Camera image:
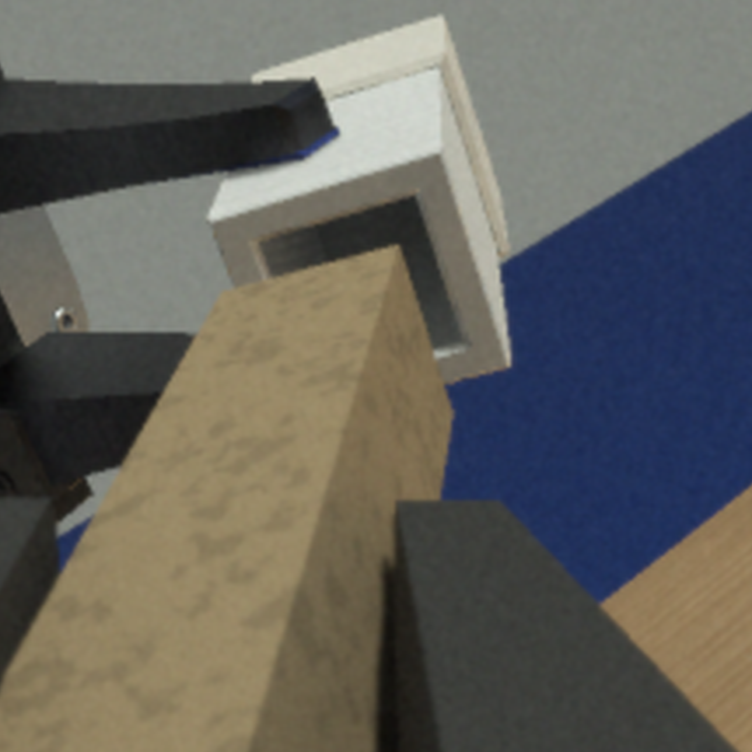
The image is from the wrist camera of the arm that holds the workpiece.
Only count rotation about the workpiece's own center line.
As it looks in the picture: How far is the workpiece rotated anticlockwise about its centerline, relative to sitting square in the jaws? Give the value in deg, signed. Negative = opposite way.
18.6
